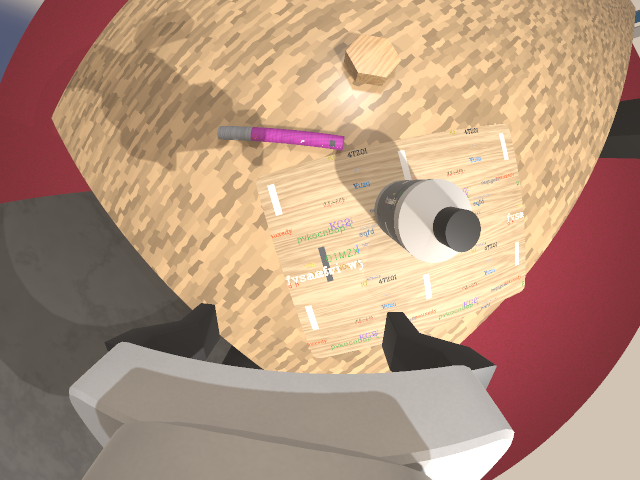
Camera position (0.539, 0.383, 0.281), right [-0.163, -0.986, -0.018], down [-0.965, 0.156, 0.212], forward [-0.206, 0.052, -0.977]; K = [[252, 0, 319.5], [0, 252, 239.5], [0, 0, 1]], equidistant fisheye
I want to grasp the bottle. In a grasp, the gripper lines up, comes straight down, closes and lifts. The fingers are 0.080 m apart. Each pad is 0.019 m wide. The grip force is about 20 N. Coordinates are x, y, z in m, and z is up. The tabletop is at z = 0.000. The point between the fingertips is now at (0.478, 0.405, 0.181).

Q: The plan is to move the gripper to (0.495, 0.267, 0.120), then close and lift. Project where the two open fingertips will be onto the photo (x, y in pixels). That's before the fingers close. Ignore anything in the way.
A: (443, 225) and (522, 230)

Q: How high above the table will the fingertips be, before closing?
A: 0.120 m

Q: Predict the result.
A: A finger hits the bottle on the way in.

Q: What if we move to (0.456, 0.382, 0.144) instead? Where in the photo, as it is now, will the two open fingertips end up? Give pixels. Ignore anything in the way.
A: (283, 319) and (408, 321)

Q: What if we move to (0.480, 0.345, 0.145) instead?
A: (337, 277) and (461, 277)

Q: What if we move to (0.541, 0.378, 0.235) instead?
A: (156, 178) and (523, 193)

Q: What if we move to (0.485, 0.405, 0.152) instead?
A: (233, 287) and (372, 293)

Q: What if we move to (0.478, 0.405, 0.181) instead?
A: (217, 322) and (384, 330)

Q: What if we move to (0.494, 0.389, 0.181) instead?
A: (239, 290) and (417, 294)

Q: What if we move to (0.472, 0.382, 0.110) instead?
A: (286, 278) and (395, 280)

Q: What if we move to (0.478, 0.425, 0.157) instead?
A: (203, 303) and (339, 313)
